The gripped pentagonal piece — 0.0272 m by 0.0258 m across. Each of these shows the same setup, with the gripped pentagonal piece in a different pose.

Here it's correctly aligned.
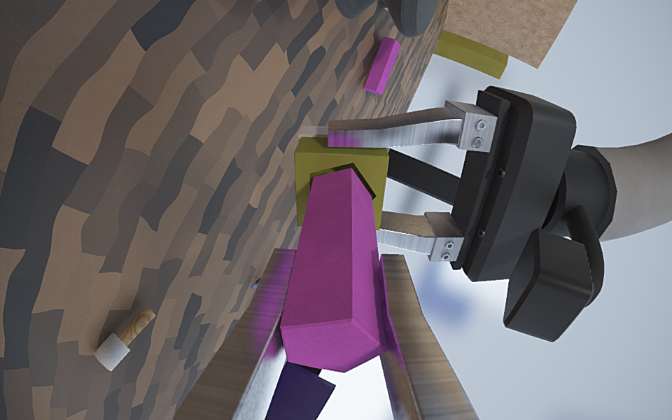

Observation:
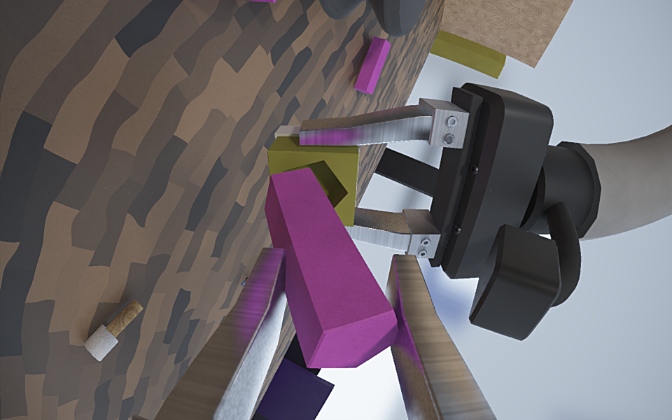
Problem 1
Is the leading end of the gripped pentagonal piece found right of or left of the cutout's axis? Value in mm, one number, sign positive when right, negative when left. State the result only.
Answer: -8
